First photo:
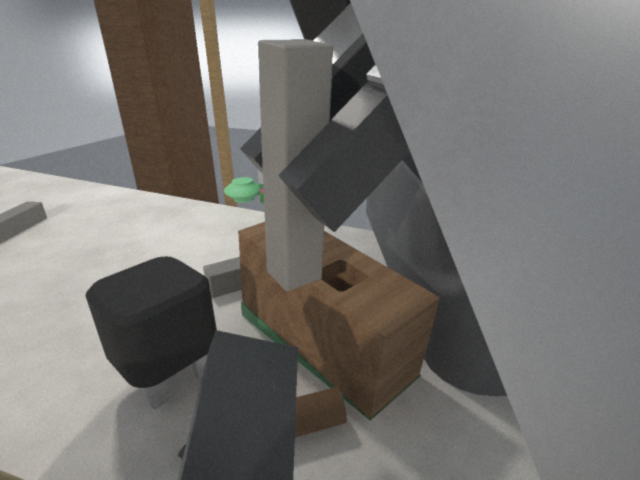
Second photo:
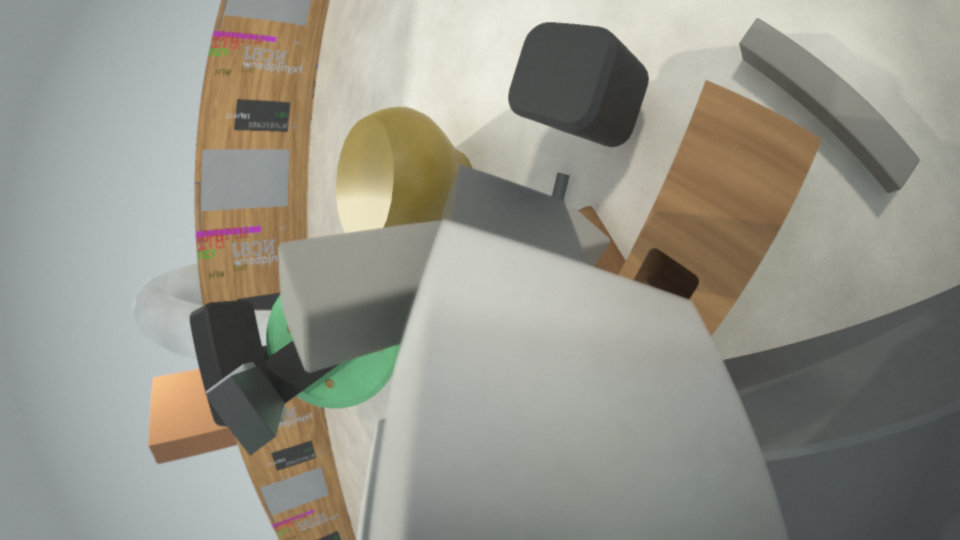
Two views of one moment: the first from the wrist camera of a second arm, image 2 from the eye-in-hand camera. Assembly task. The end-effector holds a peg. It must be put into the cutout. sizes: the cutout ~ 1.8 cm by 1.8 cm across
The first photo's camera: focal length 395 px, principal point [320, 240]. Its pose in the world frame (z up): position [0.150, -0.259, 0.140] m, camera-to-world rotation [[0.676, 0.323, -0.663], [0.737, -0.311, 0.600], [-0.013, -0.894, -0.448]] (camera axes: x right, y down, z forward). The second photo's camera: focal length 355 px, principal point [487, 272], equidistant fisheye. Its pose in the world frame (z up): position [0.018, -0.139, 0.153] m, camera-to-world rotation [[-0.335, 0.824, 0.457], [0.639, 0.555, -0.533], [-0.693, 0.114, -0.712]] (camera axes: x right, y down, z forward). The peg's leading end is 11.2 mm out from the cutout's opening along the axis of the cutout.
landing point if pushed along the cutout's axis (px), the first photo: [293, 297]

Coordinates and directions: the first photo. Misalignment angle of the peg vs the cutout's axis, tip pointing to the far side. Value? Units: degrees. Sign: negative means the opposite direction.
1

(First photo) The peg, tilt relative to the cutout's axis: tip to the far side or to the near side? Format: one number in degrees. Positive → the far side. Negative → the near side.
1
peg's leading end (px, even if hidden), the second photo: [579, 243]
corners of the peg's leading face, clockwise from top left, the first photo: [267, 270], [300, 259], [321, 278], [286, 291]
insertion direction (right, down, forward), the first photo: [-0.05, 0.86, 0.51]

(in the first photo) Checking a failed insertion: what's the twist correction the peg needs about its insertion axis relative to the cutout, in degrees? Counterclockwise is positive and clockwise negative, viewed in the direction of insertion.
8°

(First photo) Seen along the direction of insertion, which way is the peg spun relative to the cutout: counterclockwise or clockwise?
It's spun clockwise.

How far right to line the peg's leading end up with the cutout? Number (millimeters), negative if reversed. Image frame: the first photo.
19

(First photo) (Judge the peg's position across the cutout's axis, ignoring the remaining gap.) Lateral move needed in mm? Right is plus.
19 mm
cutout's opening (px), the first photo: [340, 274]

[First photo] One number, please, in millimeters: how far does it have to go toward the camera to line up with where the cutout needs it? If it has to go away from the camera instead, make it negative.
-18 mm

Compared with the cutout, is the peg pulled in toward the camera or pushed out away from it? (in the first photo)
Pulled in
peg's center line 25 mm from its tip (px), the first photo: [294, 216]
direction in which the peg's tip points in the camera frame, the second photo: [0.73, -0.18, 0.65]
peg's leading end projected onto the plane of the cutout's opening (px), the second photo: [597, 239]
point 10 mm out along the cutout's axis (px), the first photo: [342, 255]
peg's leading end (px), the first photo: [294, 274]
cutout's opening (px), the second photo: [662, 286]

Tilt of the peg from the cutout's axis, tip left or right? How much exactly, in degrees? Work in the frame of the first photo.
1° right

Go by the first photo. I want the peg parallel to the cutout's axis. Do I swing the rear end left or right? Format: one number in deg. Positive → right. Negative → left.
1
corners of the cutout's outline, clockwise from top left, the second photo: [652, 244], [702, 279], [670, 327], [625, 293]

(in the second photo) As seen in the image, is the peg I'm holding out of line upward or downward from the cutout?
upward

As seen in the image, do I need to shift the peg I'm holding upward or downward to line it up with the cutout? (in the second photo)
downward

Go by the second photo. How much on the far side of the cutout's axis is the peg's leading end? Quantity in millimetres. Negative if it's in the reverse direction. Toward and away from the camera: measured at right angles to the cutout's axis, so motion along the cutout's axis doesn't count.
15

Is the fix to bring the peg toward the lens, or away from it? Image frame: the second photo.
Toward the lens, 15 mm.
